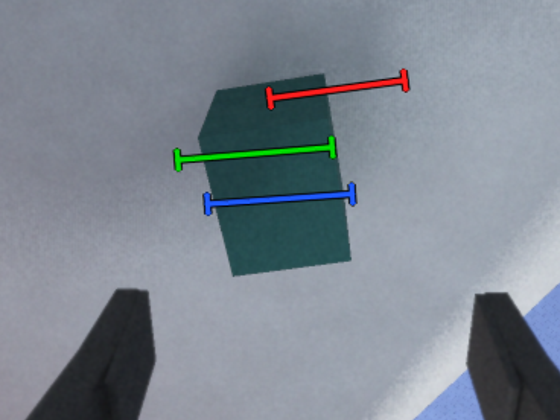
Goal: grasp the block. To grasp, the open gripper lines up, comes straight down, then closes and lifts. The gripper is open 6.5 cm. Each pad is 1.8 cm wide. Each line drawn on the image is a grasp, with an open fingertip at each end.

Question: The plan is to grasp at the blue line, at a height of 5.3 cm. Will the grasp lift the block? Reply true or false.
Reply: true
